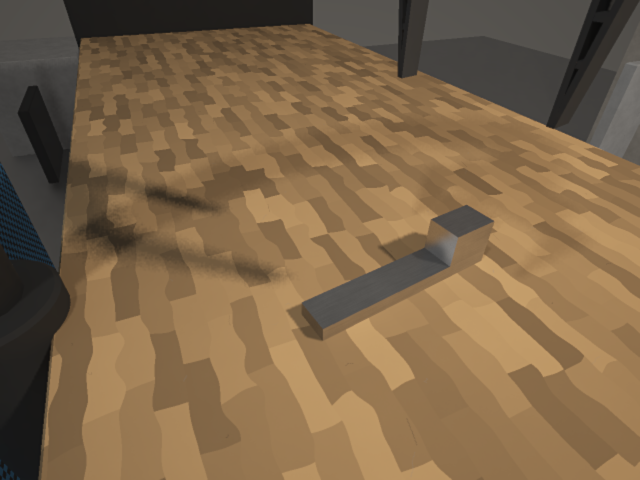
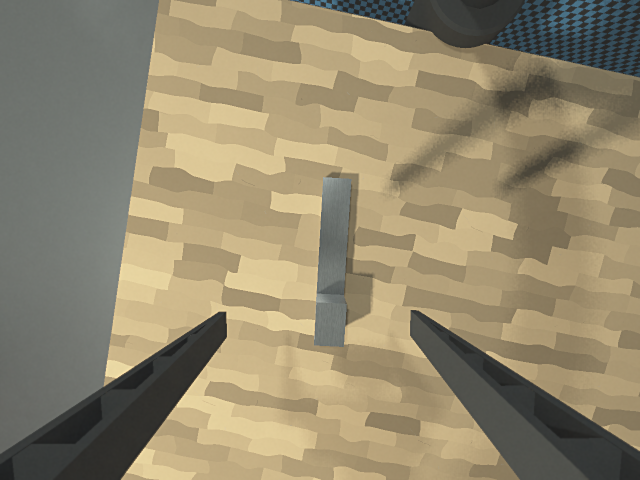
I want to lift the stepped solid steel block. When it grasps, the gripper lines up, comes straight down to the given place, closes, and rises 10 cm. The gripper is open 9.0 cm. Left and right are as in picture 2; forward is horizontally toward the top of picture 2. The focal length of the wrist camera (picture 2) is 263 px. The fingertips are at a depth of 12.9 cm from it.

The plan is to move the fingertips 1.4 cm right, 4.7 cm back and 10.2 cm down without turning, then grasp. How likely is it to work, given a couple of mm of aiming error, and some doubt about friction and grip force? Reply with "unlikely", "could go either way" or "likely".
could go either way
